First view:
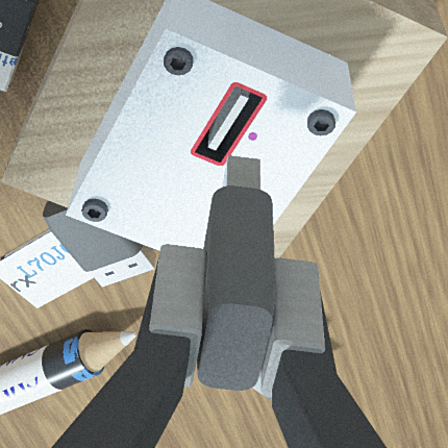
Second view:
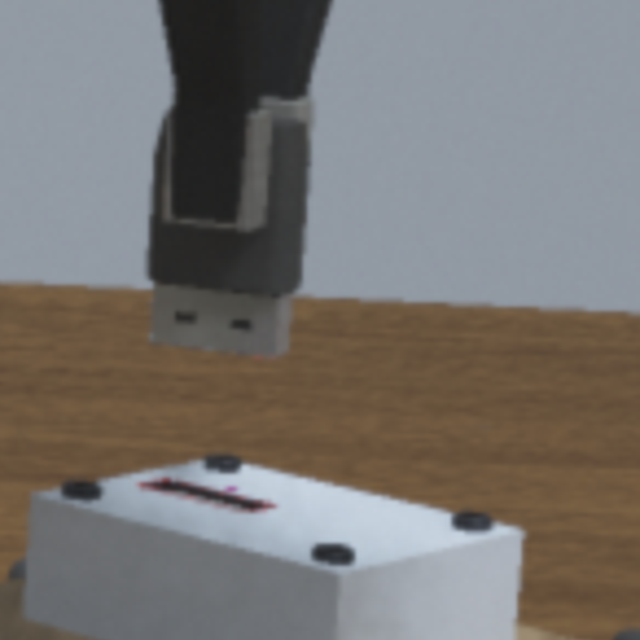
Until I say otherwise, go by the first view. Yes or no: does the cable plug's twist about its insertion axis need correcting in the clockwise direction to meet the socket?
Yes
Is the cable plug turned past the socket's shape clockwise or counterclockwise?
counterclockwise
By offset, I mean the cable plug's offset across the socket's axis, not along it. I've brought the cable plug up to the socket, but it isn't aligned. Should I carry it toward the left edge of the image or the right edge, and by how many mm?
The left edge, 2 mm
